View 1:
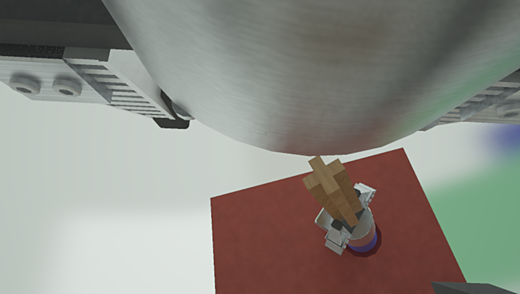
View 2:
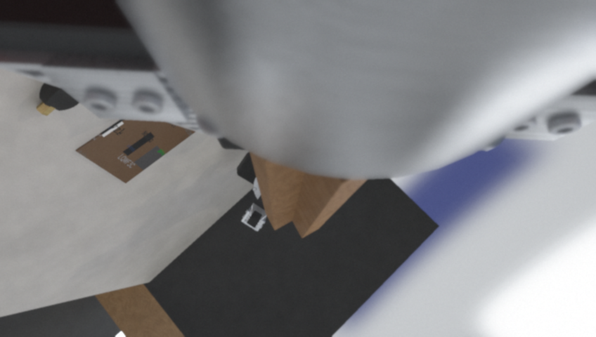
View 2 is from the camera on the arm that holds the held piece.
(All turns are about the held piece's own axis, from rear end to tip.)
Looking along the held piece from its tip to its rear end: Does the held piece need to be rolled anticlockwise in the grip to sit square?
yes

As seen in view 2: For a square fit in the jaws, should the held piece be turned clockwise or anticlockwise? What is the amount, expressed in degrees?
clockwise, 31 degrees
